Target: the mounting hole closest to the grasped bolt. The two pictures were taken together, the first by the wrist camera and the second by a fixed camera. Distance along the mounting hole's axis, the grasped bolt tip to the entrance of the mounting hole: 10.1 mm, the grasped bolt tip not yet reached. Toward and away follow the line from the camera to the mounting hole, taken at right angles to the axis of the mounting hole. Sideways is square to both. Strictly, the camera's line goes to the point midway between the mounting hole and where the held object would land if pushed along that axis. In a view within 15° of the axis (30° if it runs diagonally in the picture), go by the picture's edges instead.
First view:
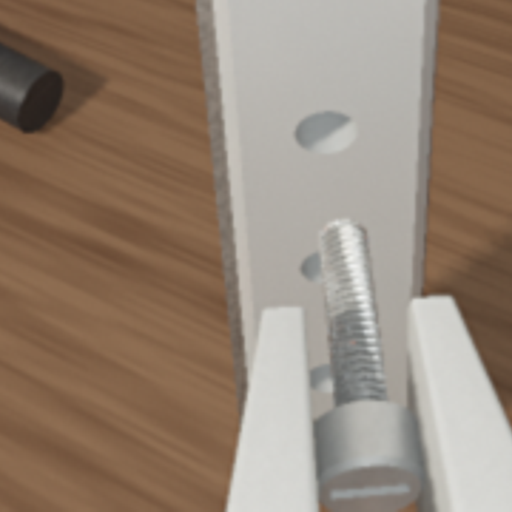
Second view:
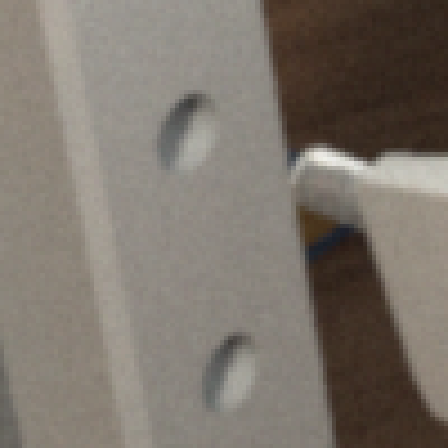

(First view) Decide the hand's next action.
Move the grasped bolt 1 mm left. Then guide it straight in.
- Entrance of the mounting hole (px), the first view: (326, 132)
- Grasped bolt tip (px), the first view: (342, 233)
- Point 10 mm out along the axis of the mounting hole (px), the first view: (335, 233)
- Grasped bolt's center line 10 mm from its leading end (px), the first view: (355, 354)
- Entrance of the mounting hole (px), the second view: (187, 134)
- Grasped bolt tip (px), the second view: (309, 175)
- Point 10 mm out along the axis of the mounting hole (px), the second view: (302, 179)
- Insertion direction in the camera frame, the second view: [-0.82, -0.19, 0.55]
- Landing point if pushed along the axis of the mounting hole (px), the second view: (194, 130)
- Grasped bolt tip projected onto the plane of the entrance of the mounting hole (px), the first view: (332, 132)
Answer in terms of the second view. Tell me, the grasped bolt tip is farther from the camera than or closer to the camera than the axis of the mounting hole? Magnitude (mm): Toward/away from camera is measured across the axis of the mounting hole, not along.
0 mm
